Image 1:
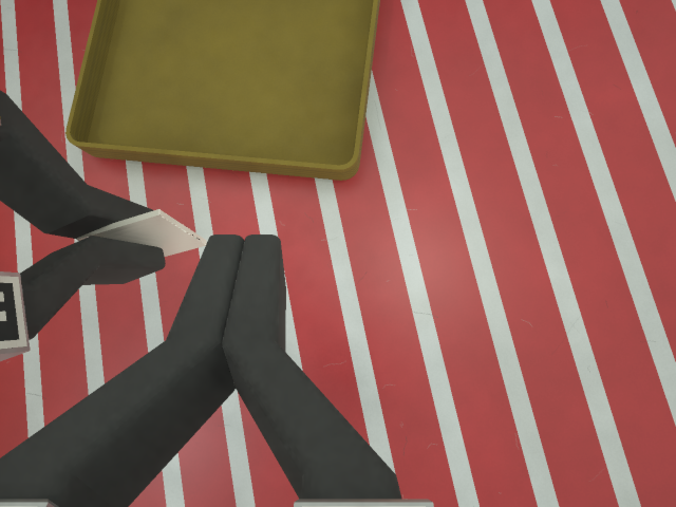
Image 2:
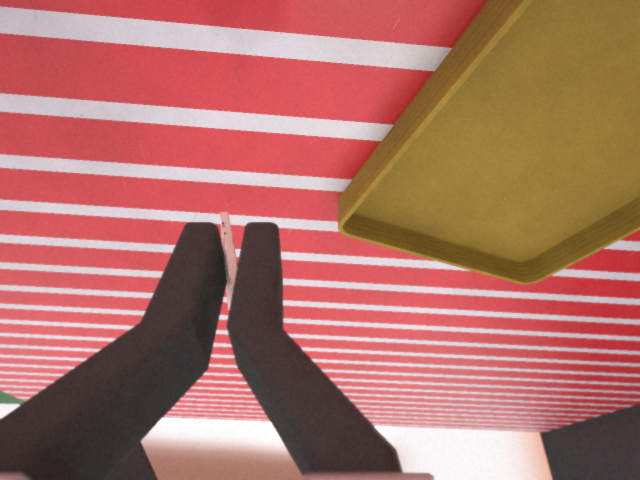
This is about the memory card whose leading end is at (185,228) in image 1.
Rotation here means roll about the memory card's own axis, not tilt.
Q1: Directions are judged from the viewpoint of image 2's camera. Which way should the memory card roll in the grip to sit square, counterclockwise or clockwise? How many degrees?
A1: clockwise, 15°
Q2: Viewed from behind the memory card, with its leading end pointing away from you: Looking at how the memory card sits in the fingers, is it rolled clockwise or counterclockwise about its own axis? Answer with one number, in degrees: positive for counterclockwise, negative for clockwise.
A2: 15
